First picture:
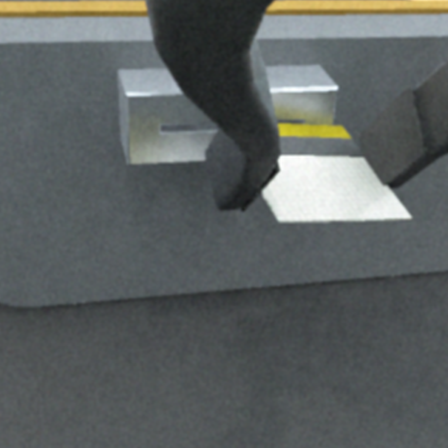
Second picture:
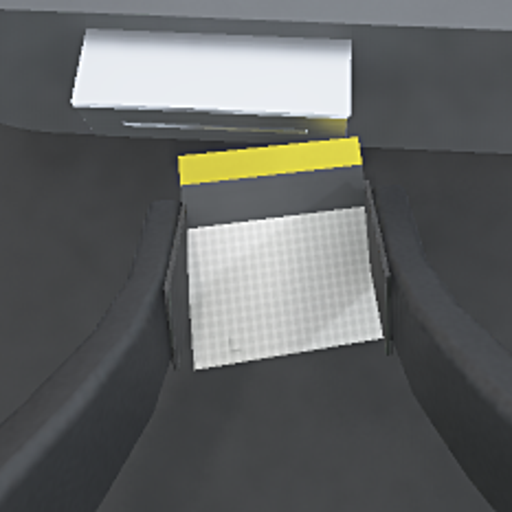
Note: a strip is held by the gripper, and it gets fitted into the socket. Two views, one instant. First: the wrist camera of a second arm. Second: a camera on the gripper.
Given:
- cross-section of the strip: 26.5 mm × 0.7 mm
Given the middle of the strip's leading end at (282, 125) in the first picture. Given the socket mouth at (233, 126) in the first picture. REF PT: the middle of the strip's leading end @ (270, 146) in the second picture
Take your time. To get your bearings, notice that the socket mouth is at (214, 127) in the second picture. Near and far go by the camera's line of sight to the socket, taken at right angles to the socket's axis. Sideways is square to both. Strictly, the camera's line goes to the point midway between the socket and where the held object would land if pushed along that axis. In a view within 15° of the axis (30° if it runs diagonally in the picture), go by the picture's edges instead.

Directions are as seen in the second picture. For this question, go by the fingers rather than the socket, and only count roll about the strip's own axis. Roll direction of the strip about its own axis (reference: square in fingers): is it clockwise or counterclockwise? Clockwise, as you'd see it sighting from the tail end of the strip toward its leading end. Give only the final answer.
Clockwise
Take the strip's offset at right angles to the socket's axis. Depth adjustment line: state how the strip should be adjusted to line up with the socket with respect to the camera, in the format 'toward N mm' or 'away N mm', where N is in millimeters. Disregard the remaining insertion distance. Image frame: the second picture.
away 2.0 mm
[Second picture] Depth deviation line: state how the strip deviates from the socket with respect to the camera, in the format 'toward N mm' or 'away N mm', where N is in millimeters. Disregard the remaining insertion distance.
toward 2.0 mm
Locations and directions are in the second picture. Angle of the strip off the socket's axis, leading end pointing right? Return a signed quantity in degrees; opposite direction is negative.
-11
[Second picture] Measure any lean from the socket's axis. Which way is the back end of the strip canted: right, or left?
It's canted right.
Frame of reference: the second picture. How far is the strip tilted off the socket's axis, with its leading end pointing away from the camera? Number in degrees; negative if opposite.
-11
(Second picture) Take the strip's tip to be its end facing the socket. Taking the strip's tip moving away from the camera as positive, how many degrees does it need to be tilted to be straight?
11°
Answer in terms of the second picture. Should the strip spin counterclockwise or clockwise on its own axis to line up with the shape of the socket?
Counterclockwise
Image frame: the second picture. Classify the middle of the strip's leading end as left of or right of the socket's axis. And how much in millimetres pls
Right, 8.4 mm
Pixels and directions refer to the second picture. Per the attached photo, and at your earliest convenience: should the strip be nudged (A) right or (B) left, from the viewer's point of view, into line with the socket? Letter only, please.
B
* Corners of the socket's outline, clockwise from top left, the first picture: (161, 126), (303, 120), (303, 127), (161, 133)
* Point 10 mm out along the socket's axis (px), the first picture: (246, 149)
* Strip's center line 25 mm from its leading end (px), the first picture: (341, 209)
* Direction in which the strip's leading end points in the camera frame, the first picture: [-0.40, -0.72, 0.57]
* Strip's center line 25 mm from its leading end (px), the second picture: (290, 331)
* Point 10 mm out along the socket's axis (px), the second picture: (207, 194)
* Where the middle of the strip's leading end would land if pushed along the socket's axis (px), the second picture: (271, 127)
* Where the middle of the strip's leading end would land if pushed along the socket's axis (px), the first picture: (278, 119)
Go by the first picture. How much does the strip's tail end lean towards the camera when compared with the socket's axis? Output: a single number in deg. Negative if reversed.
-15
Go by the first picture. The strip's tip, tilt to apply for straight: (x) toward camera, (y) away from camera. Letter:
y
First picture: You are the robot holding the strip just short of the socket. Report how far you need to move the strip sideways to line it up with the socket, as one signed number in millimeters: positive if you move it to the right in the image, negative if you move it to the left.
-7.9 mm
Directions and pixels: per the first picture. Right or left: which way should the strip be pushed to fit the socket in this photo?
It should be pushed to the left.
